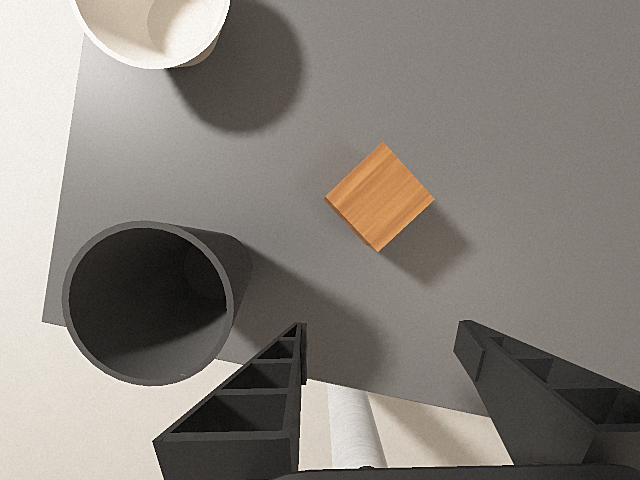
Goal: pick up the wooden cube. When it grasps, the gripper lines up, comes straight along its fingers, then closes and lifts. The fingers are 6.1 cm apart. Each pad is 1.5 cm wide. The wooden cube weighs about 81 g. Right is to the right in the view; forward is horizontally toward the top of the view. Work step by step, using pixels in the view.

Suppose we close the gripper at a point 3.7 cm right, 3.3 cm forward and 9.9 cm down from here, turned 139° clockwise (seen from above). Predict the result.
Open fingertips: (370, 262) and (433, 209)
Their height above the table: 3.0 cm
Way in: clear.
The fingers overlap it by 2.5 cm from their tips.
Width at the pads: 5.1 cm
Once gripped, the pads press on it head-on.
Weight: about 81 g
Center of mass: (372, 199)
The pads can hold that.
Answer: It's held firmly, and lifts cleanly.
